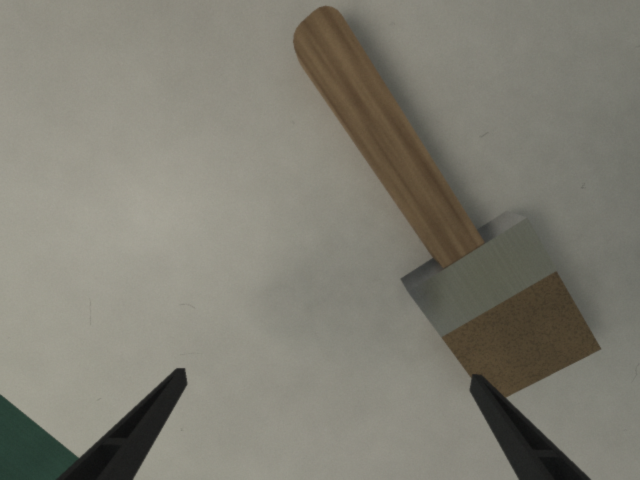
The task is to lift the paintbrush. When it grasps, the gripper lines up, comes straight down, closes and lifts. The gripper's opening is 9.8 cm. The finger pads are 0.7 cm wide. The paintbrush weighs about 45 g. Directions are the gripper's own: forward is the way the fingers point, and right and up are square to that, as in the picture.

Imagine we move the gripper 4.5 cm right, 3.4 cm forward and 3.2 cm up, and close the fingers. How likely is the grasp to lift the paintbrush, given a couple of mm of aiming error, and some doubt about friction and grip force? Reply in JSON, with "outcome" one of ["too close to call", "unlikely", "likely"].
{"outcome": "too close to call"}

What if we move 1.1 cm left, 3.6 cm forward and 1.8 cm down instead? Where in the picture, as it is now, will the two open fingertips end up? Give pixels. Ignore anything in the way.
[203, 352] and [406, 356]

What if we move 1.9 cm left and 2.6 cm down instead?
[144, 431] and [407, 439]

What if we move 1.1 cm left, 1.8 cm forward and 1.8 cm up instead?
[173, 303] and [426, 307]

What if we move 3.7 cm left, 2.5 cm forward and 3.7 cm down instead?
[144, 400] and [352, 405]

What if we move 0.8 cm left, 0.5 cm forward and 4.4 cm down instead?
[185, 455] and [428, 463]
